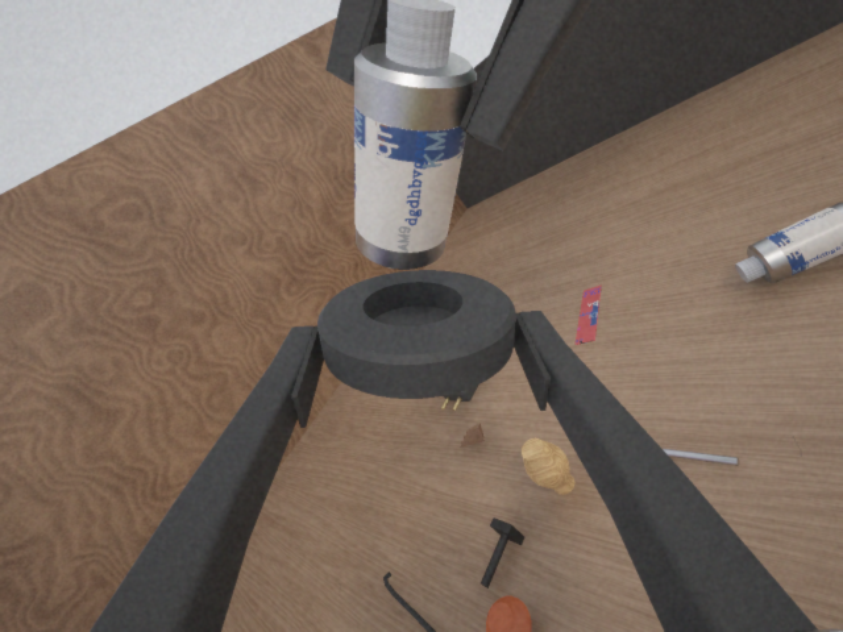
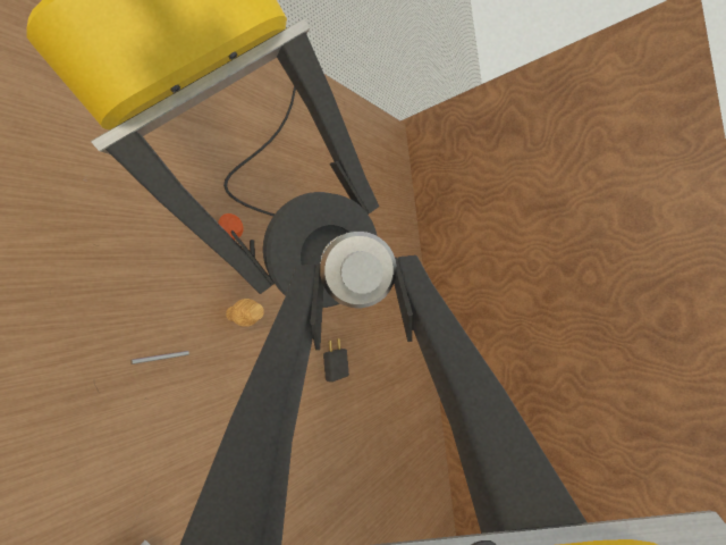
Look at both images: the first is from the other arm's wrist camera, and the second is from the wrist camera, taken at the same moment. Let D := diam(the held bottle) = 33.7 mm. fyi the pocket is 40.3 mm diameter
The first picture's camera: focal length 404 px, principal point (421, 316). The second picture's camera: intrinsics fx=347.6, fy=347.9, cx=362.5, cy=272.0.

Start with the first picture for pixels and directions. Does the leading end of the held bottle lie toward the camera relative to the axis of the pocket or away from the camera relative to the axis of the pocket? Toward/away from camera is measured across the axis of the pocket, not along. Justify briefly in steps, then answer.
The first picture: leading end at (400, 244), pocket at (412, 301)
The second picture: leading end at (348, 262), pocket at (330, 255)
Let g be the gap along the axis, d the offset away from the first picture's camera, and s the offset to the right in the first picture
s ≈ -3.2 mm
In the first picture it looks 22.0 mm out along the axis: 0.9 g + 0.43 d = 22.0
In the second picture it looks 11.8 mm out along the axis: 0.39 g + 0.86 d - 0.33 s = 11.8
Solving: g = 23.6 mm, d = 1.8 mm
=> away
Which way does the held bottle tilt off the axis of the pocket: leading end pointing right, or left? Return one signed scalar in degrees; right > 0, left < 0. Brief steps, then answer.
Leading end at (400, 244)
50 mm back along its center line: (412, 104)
If it were straight, that would be at (388, 94)
The difference has a component of 23.1 px right
At about 3.26 px/mm, that's 23.1 / 3.26 = 7.1 mm
Its tail end leans asin(7.1 / 50) = 8° that way, so its leading end points left
=> -8
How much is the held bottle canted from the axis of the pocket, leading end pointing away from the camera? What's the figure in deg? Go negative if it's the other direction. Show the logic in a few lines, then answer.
If it were straight, the held bottle would be seen about 72° from end-on
It's seen about 54° from end-on
Its tail end leans 72 - 54 = 18° toward the camera, so its leading end points away from the camera
=> +18
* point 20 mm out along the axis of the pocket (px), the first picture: (409, 254)
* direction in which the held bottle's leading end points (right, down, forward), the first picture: [-0.11, 0.69, 0.72]
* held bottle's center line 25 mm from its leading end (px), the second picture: (352, 265)
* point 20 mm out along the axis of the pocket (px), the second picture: (341, 262)
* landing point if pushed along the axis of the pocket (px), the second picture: (335, 254)
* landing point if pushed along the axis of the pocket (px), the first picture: (404, 300)
